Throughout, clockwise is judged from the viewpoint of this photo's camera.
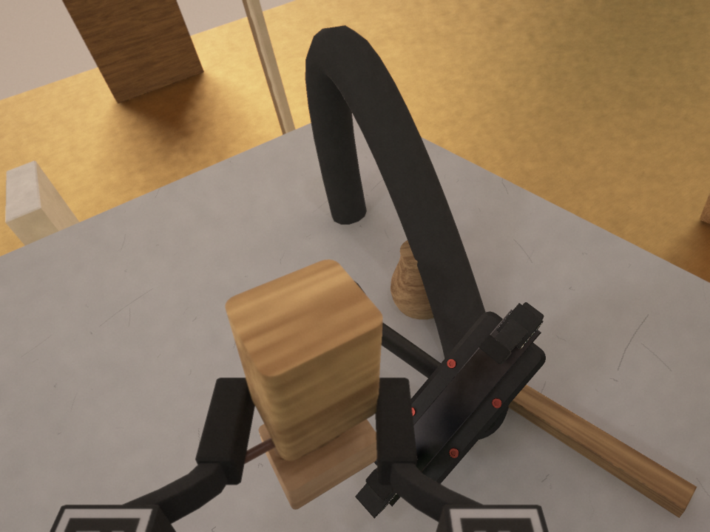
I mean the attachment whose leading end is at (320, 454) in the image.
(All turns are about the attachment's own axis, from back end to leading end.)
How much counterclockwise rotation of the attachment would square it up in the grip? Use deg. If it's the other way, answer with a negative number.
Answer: -31
